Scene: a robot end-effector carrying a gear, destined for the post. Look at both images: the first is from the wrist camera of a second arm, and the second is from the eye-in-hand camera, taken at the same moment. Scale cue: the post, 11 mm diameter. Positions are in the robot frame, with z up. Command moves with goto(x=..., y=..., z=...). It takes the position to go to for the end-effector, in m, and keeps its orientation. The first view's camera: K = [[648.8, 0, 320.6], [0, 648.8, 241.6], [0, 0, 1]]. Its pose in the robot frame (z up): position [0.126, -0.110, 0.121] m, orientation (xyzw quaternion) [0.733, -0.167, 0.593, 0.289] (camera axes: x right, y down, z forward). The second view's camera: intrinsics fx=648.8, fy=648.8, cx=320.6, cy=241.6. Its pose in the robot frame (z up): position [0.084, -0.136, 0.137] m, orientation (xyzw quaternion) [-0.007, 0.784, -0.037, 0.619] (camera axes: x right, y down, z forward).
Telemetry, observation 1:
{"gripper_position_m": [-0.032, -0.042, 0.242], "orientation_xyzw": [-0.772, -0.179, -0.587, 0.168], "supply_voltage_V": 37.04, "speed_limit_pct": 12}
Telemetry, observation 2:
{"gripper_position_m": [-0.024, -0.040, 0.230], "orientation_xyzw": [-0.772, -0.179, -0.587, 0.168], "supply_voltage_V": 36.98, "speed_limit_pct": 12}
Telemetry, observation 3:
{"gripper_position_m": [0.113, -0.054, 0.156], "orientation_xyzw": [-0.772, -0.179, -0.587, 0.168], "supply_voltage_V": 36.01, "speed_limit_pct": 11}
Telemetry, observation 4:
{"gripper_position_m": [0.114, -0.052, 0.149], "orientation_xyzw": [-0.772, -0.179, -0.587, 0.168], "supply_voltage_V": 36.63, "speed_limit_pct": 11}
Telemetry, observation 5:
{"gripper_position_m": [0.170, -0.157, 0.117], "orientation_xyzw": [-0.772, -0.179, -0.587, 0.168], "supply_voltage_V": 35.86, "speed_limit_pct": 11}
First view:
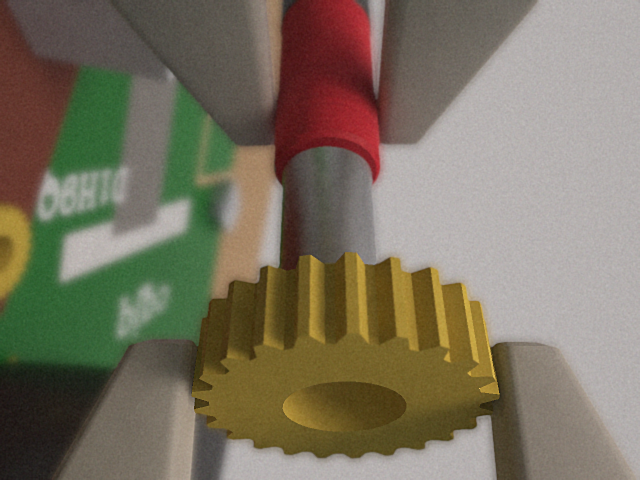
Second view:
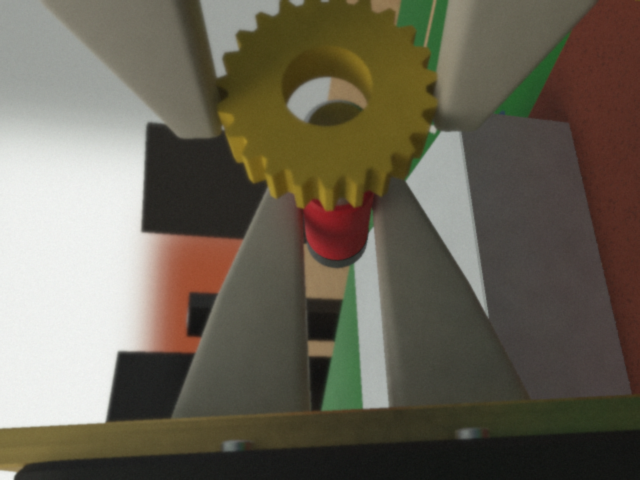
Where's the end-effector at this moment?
[0.170, -0.157, 0.117]

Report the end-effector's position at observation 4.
[0.114, -0.052, 0.149]

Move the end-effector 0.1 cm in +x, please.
goto(x=0.171, y=-0.157, z=0.117)

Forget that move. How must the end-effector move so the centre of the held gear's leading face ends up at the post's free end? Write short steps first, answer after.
Now at [0.170, -0.157, 0.117]
Move by [0.004, 0.001, -0.003]
x: 0.170 + 0.004 = 0.174
y: -0.157 + 0.001 = -0.156
z: 0.117 - 0.003 = 0.114
So: goto(x=0.174, y=-0.156, z=0.114)

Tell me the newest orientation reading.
[-0.772, -0.179, -0.587, 0.168]
